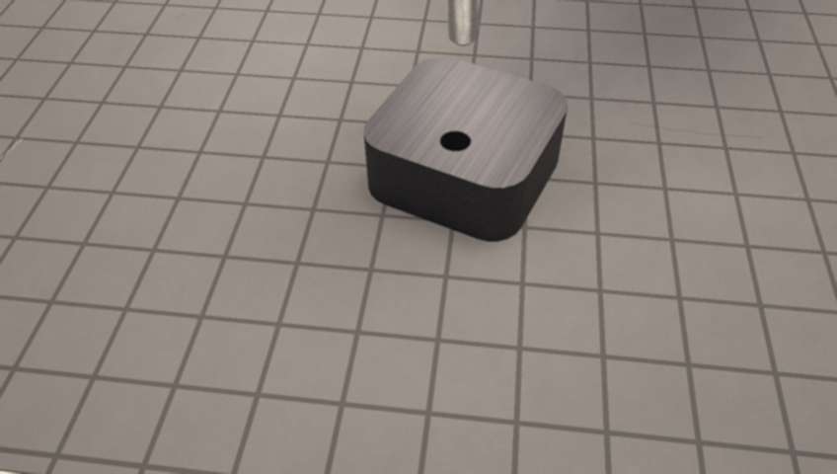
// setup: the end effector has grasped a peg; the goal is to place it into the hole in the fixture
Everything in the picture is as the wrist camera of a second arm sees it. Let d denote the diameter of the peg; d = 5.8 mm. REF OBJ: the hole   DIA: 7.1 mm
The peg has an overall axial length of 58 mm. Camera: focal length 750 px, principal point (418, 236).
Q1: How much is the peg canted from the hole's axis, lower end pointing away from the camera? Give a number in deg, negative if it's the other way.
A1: 0
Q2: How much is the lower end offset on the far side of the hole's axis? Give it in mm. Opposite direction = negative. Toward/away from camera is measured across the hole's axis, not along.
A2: -0.4
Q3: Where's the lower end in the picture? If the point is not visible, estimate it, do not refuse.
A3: (463, 40)
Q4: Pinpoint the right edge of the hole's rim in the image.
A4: (471, 141)
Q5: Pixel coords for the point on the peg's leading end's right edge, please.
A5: (472, 40)
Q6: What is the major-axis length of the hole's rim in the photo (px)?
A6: 32 px
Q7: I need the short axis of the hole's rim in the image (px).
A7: 21 px
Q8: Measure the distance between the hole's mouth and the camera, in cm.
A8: 17.0 cm
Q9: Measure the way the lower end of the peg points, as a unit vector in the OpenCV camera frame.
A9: [0.05, 0.67, 0.74]
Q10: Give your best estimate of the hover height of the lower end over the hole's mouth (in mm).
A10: 26.5 mm
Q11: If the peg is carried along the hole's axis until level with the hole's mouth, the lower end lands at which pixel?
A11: (459, 142)
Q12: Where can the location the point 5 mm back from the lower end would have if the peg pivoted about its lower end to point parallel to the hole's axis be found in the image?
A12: (464, 18)
